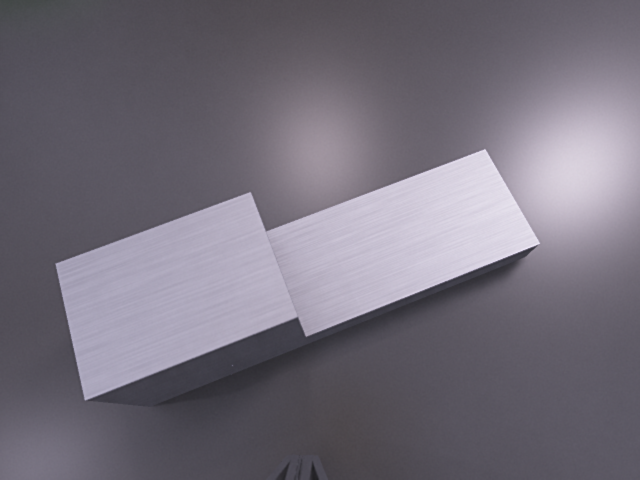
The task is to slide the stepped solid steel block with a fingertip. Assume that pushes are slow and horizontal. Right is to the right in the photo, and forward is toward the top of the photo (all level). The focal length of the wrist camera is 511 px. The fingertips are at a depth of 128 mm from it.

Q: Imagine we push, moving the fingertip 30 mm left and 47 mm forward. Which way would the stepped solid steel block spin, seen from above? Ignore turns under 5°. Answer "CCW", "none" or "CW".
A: CW

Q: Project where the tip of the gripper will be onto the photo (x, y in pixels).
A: (198, 286)

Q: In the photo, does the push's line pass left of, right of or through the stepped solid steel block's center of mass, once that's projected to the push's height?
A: Left of it

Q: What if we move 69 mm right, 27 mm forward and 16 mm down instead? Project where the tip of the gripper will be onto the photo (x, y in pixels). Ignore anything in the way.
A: (543, 364)

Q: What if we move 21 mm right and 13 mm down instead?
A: (384, 465)

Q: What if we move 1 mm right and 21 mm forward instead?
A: (308, 380)

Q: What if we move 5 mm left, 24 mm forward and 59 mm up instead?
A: (249, 333)

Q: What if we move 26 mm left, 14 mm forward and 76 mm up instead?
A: (45, 394)

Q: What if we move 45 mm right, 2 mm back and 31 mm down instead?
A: (459, 468)
